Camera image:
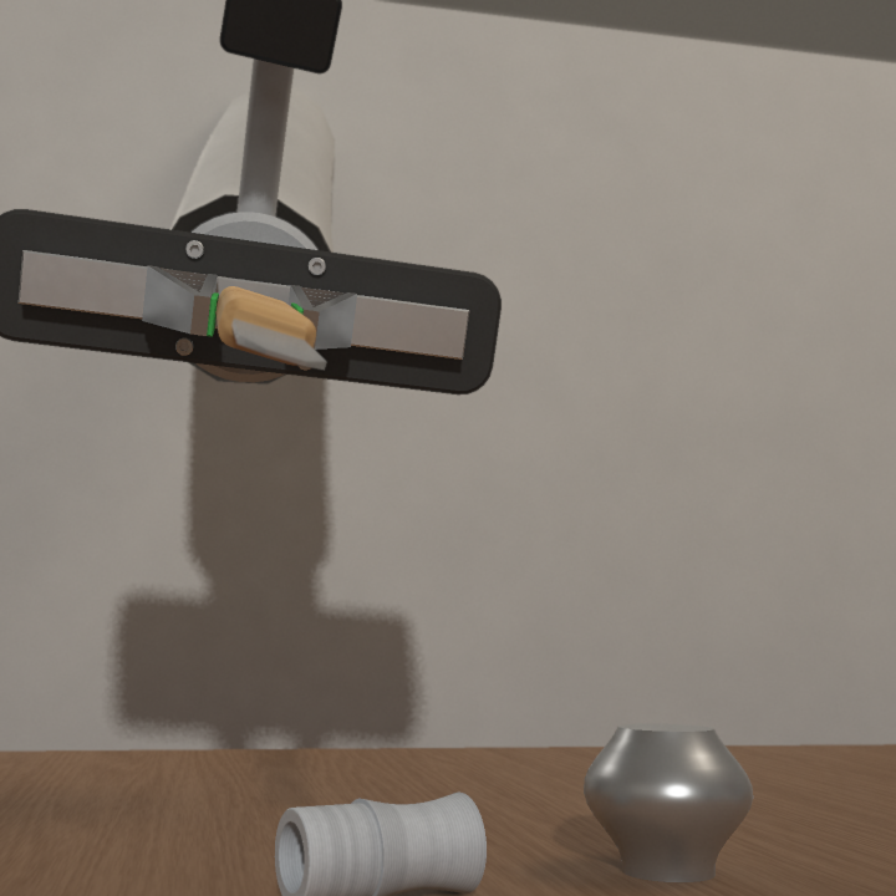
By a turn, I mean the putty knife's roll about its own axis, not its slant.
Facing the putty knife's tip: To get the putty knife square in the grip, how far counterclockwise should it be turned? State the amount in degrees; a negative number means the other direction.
10

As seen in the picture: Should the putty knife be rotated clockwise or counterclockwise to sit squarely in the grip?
Counterclockwise
